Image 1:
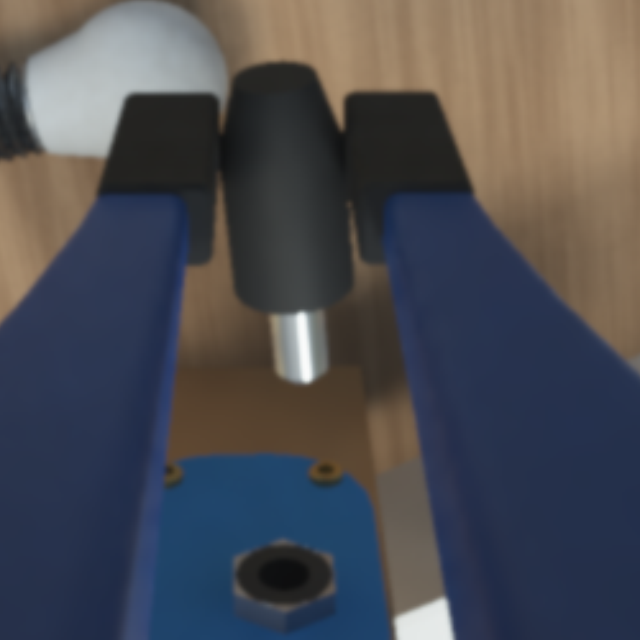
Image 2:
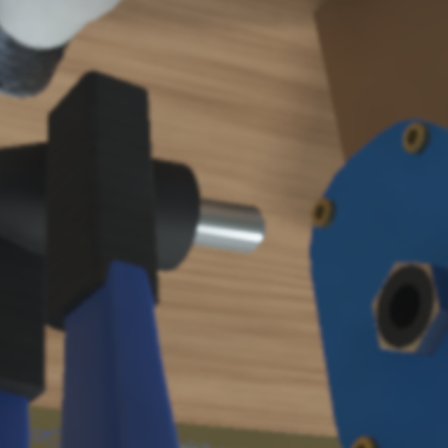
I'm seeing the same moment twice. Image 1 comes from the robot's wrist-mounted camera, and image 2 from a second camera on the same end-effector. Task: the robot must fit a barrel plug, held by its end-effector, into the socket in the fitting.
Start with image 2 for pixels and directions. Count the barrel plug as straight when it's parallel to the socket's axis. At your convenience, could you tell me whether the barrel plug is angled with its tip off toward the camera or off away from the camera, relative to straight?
Toward
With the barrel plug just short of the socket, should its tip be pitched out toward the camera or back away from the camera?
Back away from the camera
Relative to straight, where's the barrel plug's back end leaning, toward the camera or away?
It's leaning away from the camera.
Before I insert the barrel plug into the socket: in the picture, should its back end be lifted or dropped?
Lifted
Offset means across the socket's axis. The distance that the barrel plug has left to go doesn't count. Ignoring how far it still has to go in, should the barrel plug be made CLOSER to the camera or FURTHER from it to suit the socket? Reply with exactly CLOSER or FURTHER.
CLOSER
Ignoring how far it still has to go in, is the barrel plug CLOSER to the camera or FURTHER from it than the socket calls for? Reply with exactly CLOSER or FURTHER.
FURTHER
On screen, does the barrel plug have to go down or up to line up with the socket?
Down
